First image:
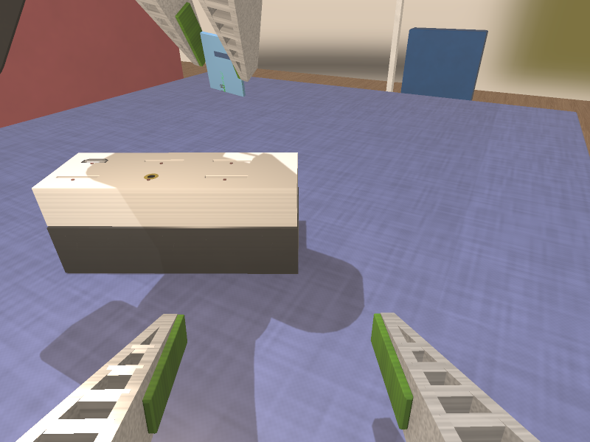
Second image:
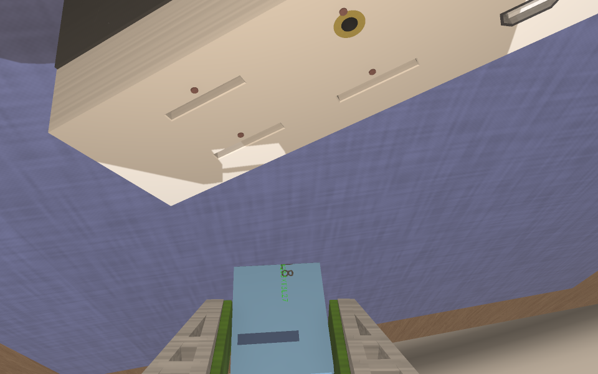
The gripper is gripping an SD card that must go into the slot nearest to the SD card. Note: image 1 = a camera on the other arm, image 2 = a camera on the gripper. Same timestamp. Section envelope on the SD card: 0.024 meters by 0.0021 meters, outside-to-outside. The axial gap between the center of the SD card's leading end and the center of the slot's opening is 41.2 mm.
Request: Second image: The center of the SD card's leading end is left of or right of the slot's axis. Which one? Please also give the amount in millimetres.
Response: 2.3 mm right
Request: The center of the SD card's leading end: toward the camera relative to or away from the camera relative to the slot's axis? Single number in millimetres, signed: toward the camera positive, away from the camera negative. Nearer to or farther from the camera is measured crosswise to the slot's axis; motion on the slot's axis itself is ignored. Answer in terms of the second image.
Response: -5.7
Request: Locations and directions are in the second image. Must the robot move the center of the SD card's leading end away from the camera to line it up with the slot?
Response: no
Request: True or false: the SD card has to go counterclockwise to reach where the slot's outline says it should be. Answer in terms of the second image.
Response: True.
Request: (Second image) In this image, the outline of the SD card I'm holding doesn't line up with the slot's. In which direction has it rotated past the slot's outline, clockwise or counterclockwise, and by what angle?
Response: Clockwise, 29°.
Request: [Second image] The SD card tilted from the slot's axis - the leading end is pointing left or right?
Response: right
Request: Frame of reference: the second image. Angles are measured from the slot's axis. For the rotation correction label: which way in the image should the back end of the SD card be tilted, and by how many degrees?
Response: Right, 6°
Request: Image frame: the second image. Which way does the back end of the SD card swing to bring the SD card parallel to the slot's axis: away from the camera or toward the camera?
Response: away
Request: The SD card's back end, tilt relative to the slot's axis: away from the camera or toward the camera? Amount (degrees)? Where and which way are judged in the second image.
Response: 14° toward
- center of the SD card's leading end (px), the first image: [227, 91]
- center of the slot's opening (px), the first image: [232, 160]
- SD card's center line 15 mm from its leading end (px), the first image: [223, 67]
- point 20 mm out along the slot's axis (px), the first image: [229, 130]
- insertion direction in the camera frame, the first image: [0.01, 0.85, 0.53]
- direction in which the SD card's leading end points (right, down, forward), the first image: [0.02, 0.68, 0.73]
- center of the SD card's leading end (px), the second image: [277, 266]
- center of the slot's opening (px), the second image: [248, 141]
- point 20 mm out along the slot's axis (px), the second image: [256, 194]
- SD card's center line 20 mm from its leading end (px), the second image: [280, 331]
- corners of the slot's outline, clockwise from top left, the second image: [213, 155], [280, 123], [284, 128], [218, 159]
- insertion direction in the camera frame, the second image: [-0.18, -0.83, 0.53]
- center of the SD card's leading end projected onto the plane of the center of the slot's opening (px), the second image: [257, 151]
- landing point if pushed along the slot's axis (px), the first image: [234, 156]
